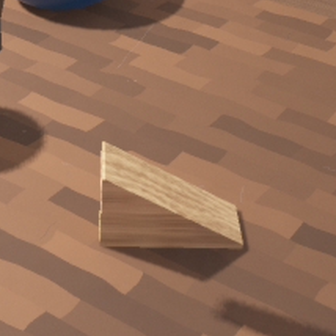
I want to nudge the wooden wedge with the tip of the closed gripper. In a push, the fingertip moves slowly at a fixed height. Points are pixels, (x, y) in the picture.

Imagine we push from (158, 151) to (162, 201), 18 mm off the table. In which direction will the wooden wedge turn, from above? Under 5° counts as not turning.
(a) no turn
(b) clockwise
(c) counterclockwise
b
